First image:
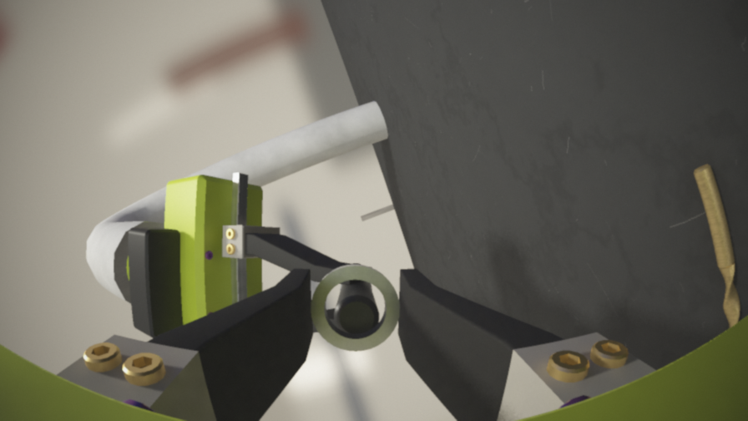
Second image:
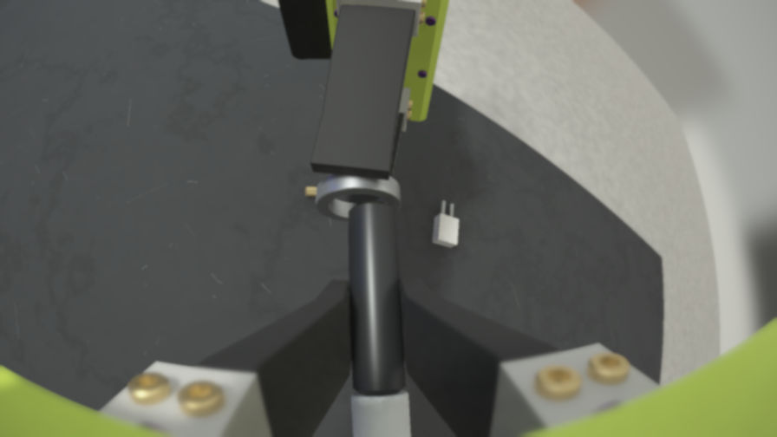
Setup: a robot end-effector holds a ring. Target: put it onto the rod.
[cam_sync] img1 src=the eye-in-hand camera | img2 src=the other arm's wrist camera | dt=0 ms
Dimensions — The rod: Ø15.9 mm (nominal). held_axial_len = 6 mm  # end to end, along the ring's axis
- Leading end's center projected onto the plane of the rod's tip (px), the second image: (358, 207)
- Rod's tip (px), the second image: (371, 207)
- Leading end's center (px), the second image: (358, 207)
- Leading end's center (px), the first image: (355, 306)
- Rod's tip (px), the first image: (356, 318)
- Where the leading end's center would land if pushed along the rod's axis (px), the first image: (355, 305)
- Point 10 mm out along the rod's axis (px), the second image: (370, 181)

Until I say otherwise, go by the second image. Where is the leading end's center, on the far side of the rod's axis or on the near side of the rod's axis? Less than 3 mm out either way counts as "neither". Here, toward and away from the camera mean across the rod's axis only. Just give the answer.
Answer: neither
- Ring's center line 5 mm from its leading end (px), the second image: (358, 193)
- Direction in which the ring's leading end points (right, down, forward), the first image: [-0.06, 0.08, 0.99]
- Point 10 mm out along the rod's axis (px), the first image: (356, 326)
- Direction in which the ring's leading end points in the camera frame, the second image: [0.05, 0.93, -0.37]
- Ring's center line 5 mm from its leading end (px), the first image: (355, 309)
